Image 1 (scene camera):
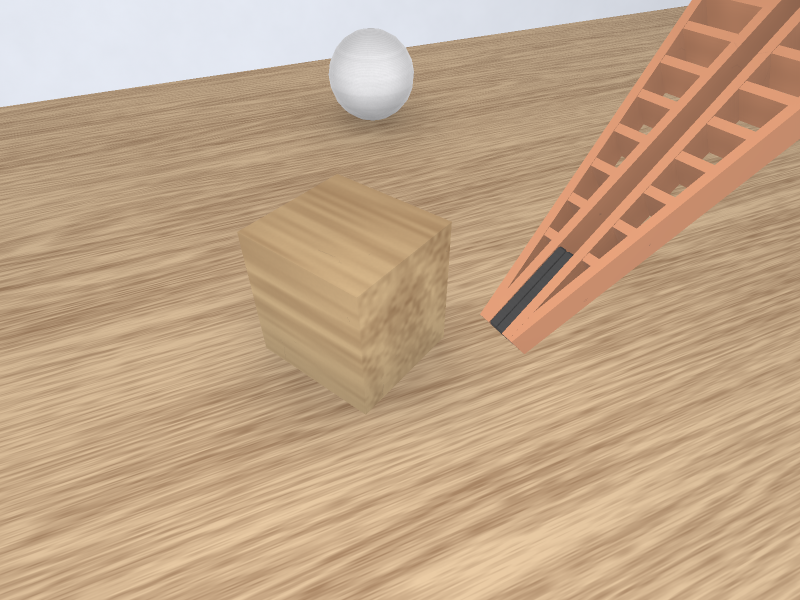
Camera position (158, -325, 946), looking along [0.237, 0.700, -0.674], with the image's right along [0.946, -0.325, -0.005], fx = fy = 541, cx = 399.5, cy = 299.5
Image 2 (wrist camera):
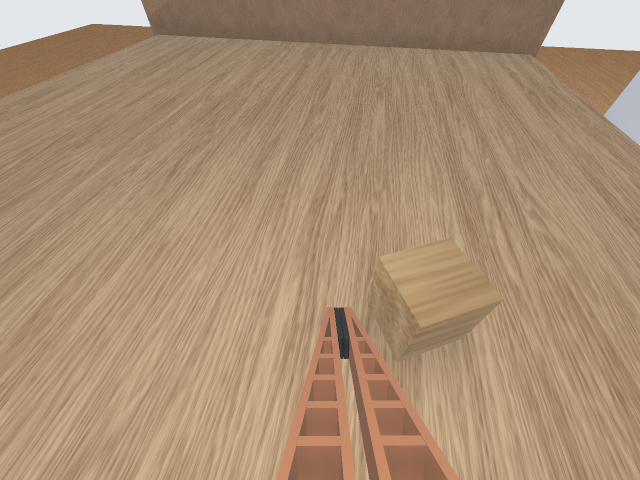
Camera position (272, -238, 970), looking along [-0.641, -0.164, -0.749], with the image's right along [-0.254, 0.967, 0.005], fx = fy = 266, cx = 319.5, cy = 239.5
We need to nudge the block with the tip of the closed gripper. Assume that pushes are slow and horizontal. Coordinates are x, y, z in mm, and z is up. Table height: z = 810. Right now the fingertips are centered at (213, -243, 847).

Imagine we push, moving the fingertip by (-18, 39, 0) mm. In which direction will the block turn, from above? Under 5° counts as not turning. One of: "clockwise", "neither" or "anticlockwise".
anticlockwise
